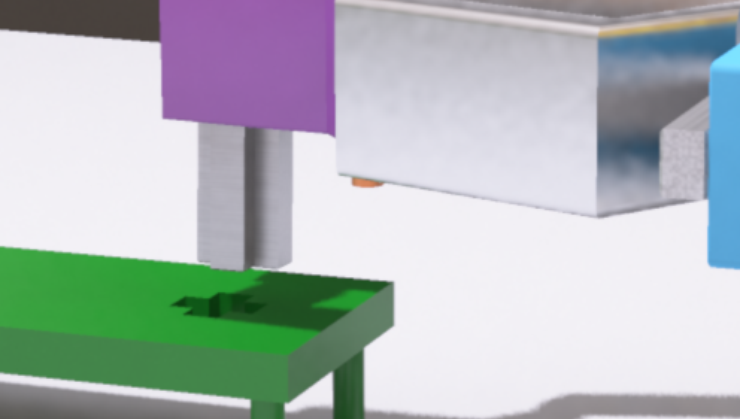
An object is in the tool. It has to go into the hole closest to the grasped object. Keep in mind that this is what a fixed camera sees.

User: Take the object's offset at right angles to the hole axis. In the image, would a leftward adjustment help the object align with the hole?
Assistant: Yes

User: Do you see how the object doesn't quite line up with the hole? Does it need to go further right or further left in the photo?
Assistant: It needs to go further left.

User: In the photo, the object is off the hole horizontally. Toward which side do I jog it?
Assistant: The left side

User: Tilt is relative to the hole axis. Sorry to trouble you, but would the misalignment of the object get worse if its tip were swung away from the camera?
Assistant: No

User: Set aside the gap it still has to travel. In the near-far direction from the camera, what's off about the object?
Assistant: It's too near the camera.

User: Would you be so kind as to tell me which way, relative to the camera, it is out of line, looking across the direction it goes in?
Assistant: Toward the camera

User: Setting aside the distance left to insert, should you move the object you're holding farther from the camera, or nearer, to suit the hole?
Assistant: Farther
